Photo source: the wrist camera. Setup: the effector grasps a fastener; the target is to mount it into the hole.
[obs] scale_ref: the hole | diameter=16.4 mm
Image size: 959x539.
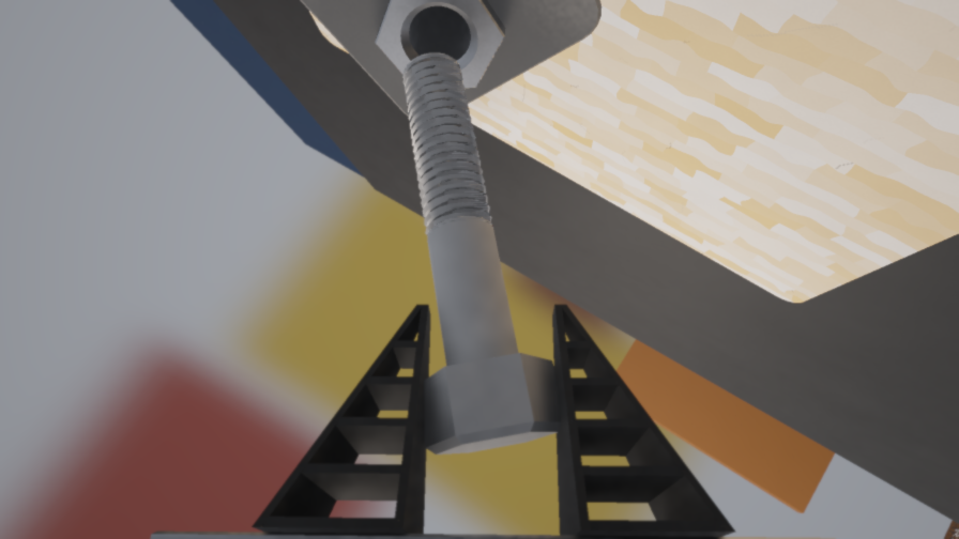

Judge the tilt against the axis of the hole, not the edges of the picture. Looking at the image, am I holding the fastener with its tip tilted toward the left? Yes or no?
Yes
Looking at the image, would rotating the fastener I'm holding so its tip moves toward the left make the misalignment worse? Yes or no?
Yes
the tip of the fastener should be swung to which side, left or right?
right
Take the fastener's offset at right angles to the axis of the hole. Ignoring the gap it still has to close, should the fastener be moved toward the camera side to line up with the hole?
Yes
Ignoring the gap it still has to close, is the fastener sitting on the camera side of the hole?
No
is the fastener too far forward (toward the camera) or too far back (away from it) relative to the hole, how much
too far back, 6 mm
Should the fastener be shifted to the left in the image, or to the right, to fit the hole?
It should be shifted to the right.
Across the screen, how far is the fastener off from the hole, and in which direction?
1 mm to the left
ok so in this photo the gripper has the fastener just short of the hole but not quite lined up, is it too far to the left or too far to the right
too far to the left
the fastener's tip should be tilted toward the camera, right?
no
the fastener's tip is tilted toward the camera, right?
yes
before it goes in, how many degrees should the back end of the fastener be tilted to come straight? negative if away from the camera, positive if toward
+13°
